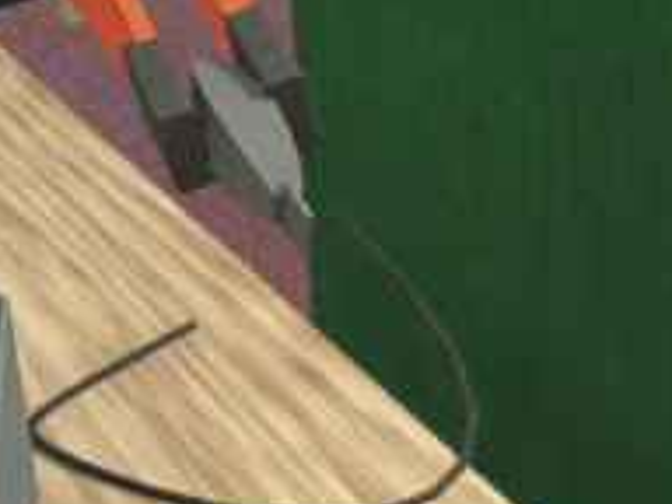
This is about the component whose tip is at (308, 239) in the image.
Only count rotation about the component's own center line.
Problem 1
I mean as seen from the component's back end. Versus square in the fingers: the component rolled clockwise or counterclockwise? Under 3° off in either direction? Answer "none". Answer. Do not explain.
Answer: Counterclockwise

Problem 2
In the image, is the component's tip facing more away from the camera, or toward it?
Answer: Toward

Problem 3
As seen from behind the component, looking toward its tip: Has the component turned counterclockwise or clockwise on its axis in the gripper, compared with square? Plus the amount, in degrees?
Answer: Counterclockwise, 15°

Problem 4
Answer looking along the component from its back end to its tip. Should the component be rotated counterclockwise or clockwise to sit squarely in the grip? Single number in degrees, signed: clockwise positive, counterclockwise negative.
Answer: +15
